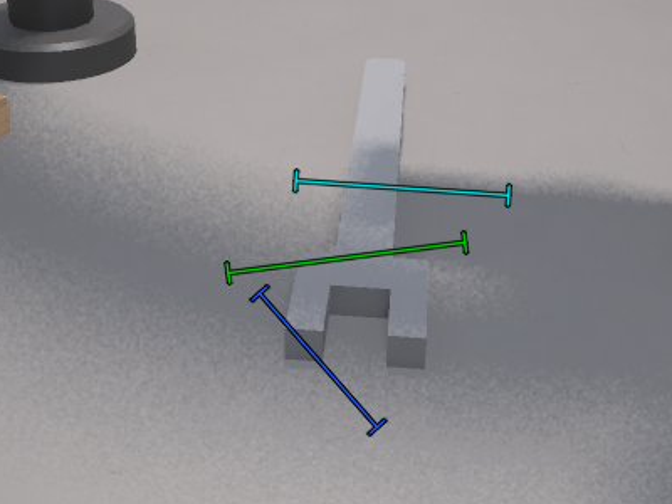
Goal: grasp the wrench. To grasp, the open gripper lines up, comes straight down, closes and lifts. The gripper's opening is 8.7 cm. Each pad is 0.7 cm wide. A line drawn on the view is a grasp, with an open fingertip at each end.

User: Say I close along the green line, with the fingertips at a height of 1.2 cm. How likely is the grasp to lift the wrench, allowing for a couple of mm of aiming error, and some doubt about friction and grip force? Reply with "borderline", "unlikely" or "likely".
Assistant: unlikely
